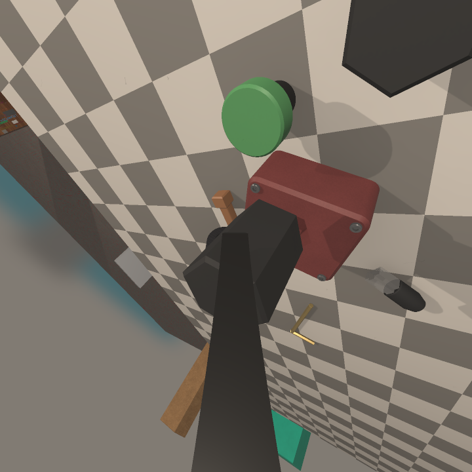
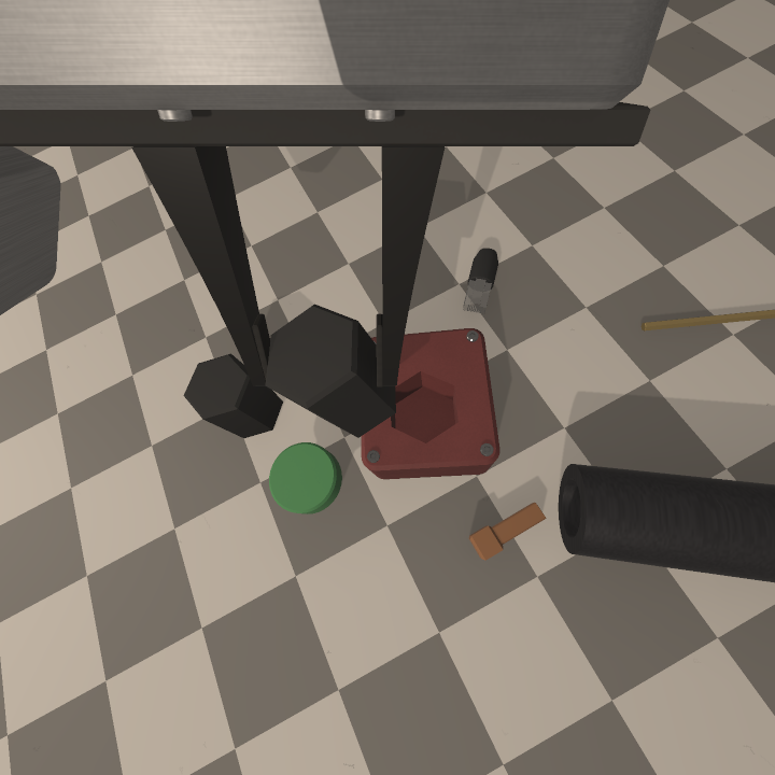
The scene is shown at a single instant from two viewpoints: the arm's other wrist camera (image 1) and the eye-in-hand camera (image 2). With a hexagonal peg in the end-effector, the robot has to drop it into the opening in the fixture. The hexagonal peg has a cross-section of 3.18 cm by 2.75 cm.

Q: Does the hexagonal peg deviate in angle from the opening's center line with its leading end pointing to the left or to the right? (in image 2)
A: right
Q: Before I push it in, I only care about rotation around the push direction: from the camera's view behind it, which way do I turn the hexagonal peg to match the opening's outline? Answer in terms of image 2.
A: Counterclockwise
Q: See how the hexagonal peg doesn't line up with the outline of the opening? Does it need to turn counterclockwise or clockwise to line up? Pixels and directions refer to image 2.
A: counterclockwise
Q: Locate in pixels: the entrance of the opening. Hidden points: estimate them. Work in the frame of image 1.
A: (283, 231)
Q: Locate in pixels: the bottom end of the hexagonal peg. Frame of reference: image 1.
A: (269, 231)
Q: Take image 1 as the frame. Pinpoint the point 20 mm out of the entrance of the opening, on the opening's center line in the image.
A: (268, 256)
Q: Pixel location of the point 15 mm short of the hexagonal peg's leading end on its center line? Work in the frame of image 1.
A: (254, 252)
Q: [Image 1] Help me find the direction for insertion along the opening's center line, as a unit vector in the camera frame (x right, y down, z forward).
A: [0.49, -0.66, 0.56]
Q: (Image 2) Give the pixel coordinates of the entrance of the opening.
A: (423, 406)
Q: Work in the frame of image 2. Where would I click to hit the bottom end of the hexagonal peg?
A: (360, 396)
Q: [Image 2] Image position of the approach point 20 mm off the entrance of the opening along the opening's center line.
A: (421, 390)
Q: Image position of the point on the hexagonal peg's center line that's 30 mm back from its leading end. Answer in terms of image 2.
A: (324, 365)
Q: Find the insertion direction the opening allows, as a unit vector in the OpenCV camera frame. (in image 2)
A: [0.13, 0.33, 0.93]
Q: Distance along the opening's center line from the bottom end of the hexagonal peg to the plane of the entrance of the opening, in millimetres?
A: 24 mm
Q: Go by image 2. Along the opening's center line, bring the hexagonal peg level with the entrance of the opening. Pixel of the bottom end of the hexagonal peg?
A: (371, 414)
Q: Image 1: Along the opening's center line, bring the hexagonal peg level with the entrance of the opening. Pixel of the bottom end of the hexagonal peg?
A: (289, 199)
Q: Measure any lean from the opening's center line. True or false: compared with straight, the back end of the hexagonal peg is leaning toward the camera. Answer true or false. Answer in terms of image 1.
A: true
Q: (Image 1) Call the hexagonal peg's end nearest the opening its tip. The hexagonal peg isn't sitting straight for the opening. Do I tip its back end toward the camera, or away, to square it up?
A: Away
